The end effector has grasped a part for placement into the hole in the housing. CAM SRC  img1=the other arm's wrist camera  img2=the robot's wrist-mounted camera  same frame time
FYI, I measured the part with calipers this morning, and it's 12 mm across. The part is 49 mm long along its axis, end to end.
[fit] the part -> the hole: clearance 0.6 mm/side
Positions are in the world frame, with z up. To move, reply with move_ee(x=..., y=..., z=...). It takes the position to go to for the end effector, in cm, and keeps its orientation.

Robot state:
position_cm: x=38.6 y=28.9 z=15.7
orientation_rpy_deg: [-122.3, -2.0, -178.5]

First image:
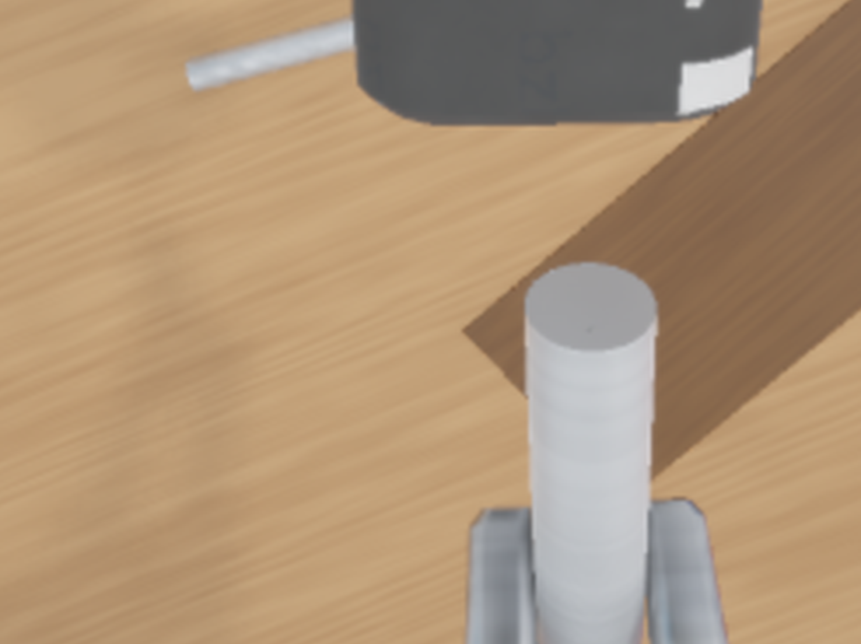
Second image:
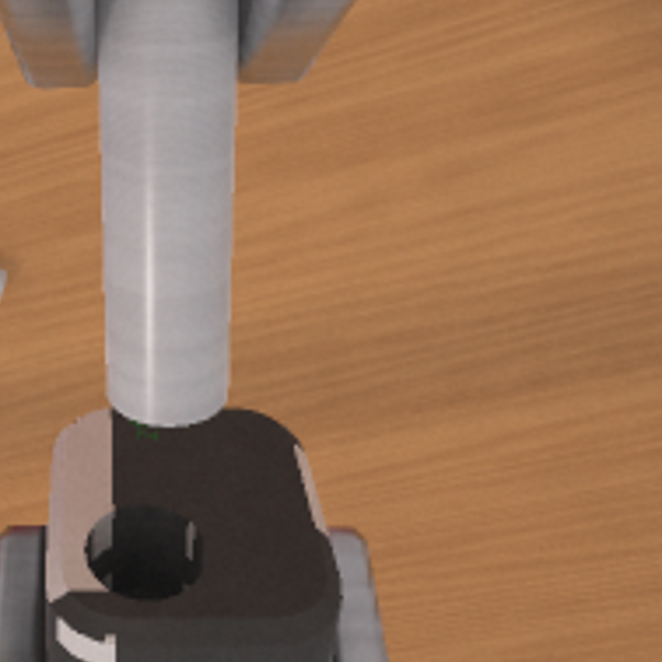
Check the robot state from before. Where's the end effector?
x=38.6 y=28.9 z=15.7
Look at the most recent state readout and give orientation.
[-122.3, -2.0, -178.5]
